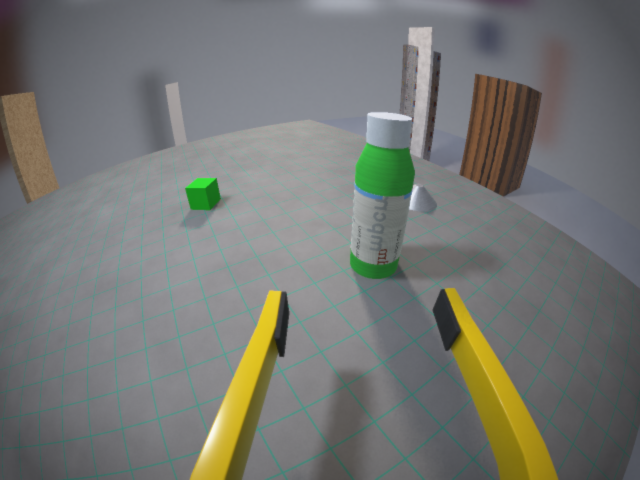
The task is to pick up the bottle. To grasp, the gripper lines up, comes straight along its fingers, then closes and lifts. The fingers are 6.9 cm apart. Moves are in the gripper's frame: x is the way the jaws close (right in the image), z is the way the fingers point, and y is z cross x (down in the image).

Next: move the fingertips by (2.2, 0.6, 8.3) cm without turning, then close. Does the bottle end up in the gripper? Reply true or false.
true

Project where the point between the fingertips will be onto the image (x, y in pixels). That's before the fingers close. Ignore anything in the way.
(381, 217)
